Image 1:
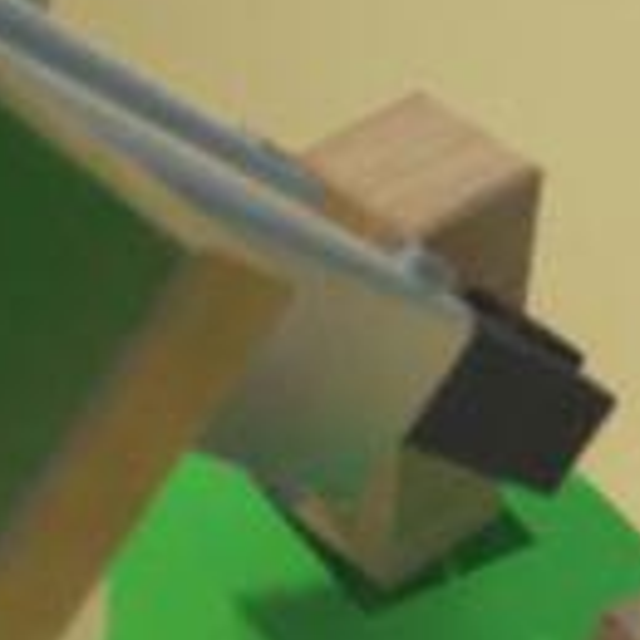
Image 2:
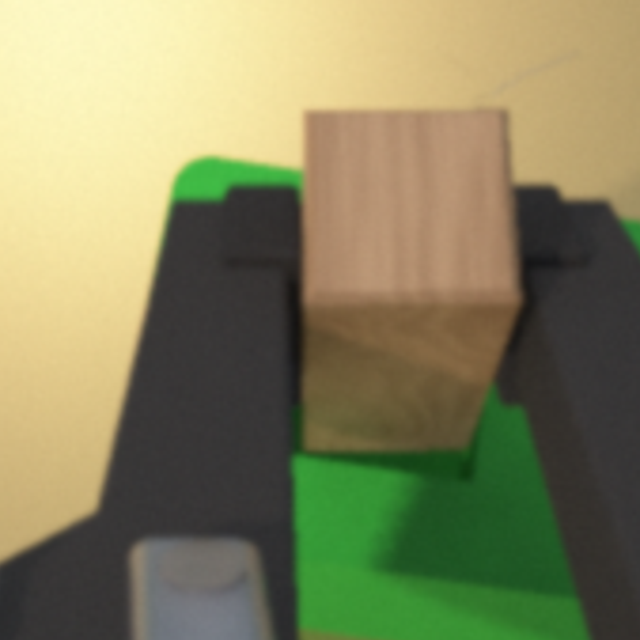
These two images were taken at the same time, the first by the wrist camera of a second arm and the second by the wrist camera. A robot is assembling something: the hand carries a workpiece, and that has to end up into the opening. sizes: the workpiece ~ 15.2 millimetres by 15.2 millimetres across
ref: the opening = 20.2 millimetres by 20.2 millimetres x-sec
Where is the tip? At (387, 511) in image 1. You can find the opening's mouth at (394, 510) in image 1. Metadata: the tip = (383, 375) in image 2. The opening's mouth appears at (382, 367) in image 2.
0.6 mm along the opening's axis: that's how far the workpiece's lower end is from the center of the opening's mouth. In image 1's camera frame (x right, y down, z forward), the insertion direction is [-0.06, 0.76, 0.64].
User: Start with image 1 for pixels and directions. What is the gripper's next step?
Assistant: Tilt the workpiece's top 2° right, pivoting on its tip. Twist it 10° clockwise, as seen from its top. Then guide it straight in.
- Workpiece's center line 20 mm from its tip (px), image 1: (400, 358)
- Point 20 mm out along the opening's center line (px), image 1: (417, 357)
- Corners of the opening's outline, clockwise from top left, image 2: (295, 255), (497, 286), (473, 482), (260, 449)
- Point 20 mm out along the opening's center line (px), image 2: (398, 288)
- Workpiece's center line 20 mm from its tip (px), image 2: (394, 306)
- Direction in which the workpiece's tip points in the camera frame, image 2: [0.01, 0.43, 0.90]
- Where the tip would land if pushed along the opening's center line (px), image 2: (382, 377)
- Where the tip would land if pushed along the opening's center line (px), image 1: (387, 515)
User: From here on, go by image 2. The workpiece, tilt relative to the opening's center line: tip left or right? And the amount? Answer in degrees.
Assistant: 1° right
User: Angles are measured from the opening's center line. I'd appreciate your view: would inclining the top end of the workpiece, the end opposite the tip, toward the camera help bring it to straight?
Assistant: No
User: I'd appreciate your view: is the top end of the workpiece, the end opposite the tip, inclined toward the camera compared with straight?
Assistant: Yes
